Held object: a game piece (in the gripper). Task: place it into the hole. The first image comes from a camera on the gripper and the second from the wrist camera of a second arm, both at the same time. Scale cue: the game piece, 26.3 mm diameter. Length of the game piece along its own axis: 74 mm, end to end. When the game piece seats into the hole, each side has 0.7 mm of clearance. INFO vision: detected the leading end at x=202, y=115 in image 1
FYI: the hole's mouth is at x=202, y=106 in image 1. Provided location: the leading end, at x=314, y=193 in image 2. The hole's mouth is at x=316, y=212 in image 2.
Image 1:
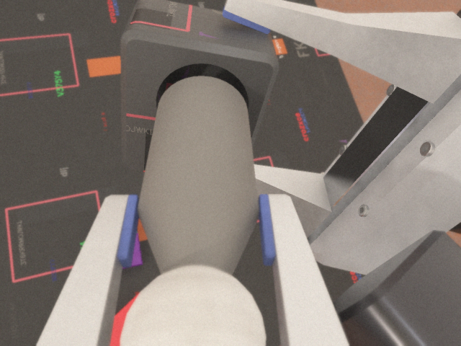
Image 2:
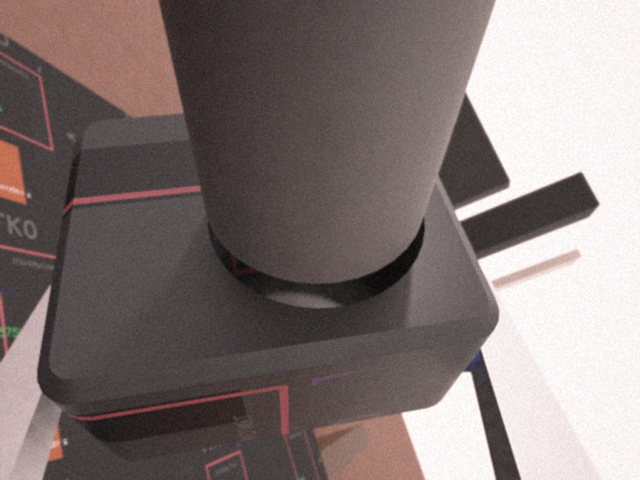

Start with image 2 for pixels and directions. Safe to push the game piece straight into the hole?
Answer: Yes. It's lined up and straight, so guide it straight in.
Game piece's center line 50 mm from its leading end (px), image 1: x=196, y=271
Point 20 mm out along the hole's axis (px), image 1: x=201, y=150
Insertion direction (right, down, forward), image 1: [-0.03, -0.71, 0.71]
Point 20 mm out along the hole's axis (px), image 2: x=325, y=76
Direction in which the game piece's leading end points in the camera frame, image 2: [-0.03, 0.60, 0.80]
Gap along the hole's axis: 4.0 mm
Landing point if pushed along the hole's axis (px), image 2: x=313, y=214
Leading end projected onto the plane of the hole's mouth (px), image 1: x=203, y=107
